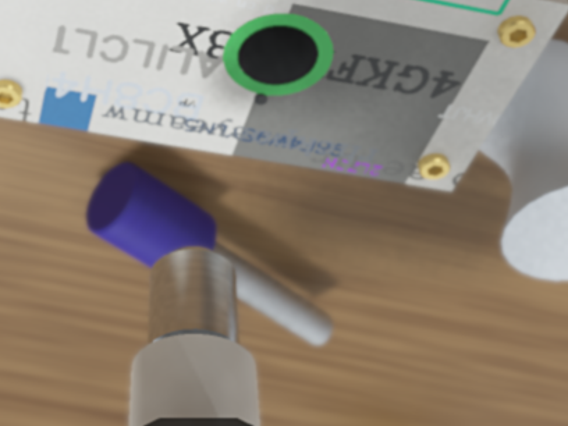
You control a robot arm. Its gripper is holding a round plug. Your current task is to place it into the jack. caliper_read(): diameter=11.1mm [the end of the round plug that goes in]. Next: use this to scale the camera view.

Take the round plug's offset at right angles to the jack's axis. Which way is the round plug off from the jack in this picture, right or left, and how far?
Left, 13.2 mm
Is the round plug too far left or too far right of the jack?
left
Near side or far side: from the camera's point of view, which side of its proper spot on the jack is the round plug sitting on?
Far side
